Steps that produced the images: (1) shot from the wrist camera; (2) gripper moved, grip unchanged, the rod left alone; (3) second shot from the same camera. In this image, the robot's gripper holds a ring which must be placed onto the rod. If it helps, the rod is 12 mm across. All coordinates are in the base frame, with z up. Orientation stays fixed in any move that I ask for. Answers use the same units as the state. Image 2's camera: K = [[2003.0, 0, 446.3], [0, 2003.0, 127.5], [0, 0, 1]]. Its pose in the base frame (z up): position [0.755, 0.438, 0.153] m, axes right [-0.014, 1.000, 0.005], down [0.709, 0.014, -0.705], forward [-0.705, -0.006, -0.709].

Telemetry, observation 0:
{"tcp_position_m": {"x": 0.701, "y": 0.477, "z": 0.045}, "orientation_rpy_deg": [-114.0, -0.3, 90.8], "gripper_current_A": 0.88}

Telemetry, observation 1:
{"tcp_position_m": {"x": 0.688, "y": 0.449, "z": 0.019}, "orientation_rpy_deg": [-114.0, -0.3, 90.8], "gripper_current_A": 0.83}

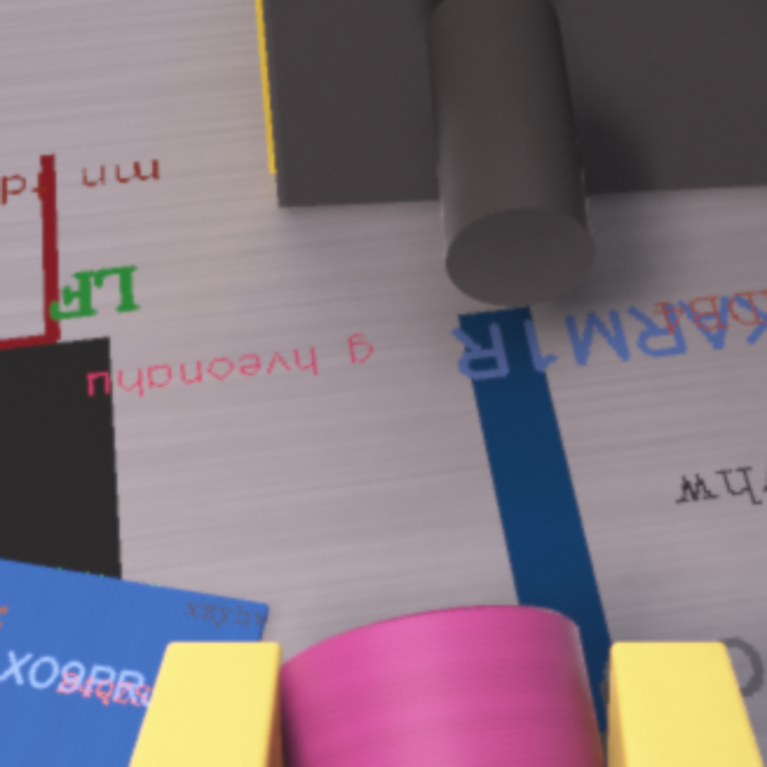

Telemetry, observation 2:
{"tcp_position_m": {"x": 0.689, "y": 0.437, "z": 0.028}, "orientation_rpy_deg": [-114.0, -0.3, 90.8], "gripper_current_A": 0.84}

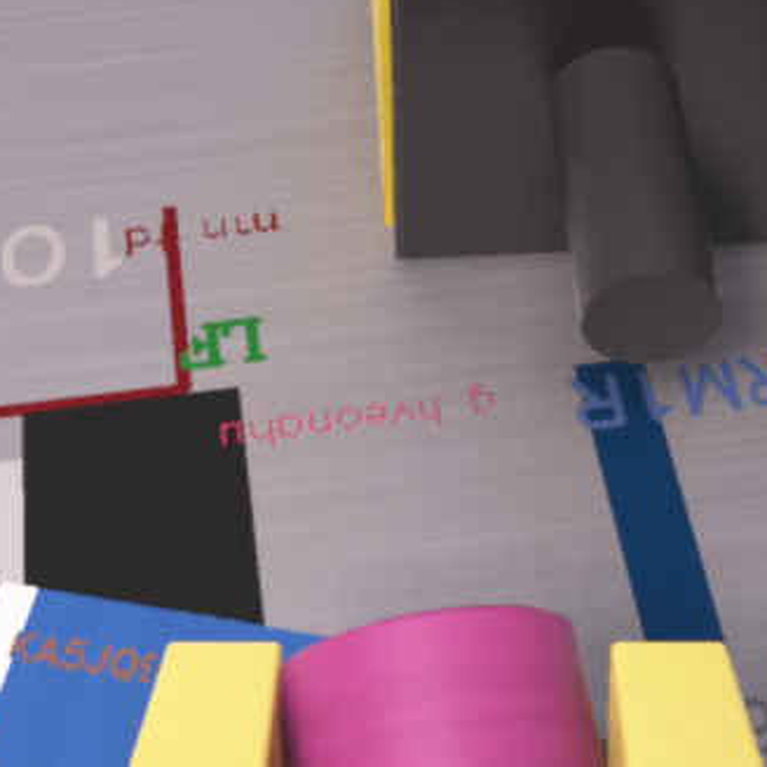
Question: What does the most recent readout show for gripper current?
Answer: 0.84 A
